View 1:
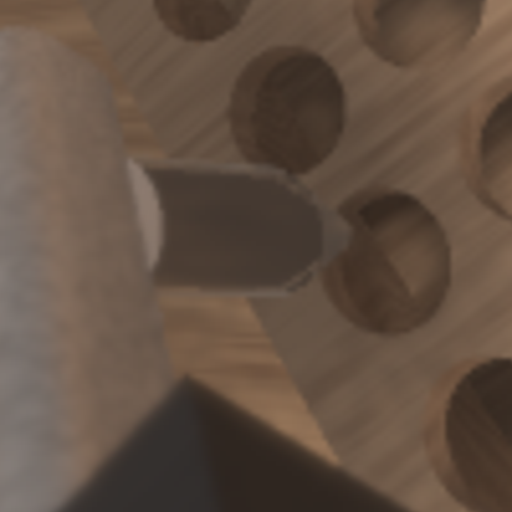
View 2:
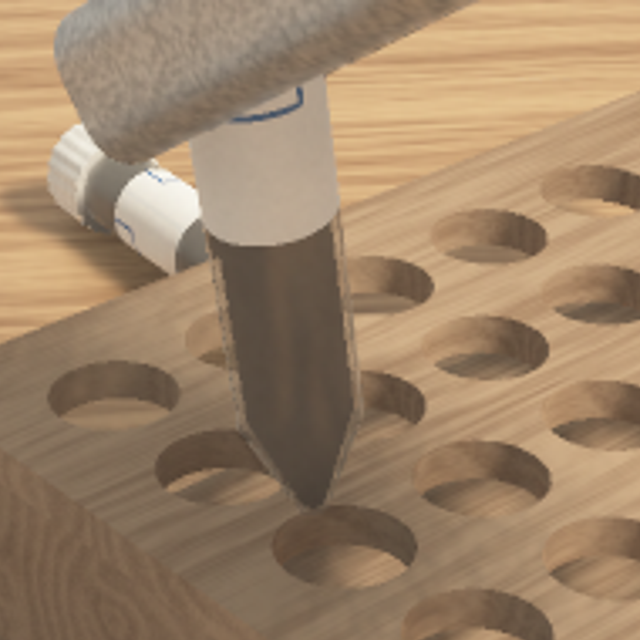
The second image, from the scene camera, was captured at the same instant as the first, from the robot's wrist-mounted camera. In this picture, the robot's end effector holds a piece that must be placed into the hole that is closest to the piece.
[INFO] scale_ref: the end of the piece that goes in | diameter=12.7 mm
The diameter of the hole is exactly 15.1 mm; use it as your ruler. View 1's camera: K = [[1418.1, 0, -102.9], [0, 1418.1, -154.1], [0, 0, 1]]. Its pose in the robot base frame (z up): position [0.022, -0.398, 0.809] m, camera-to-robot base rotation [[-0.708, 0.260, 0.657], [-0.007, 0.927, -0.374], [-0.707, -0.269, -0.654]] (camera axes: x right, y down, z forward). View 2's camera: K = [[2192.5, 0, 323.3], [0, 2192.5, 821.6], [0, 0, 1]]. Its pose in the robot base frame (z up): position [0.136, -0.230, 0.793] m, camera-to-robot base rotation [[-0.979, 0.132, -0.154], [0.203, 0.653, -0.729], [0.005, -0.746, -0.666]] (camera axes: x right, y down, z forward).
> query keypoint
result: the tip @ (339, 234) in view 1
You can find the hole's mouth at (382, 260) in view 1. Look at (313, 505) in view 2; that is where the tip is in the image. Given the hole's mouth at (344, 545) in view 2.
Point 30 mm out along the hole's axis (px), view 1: (224, 234)
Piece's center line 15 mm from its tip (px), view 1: (247, 230)
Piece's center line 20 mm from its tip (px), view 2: (289, 342)
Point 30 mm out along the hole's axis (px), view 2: (347, 282)
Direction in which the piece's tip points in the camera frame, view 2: [0.11, 0.69, 0.72]
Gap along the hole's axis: 4 mm
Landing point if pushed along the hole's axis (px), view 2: (313, 535)
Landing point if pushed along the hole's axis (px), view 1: (355, 237)
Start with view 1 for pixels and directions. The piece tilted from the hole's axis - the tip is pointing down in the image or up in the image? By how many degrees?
5° up
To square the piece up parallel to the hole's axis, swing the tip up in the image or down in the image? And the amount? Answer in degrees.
5° down
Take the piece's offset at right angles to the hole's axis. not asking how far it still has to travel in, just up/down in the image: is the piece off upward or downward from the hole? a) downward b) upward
b
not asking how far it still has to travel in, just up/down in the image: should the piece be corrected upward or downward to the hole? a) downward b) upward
a
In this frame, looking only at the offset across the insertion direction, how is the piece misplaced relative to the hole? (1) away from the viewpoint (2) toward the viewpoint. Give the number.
1
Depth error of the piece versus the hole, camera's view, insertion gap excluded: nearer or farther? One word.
farther
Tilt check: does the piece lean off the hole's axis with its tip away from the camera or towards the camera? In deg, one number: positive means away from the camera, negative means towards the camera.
-7
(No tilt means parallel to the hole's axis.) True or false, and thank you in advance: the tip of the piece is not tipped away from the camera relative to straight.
True
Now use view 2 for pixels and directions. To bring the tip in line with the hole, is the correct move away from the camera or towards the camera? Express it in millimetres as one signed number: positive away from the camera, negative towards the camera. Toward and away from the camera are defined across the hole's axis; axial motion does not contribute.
-2
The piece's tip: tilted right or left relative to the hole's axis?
Right
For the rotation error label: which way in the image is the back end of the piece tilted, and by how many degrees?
Left, 7°
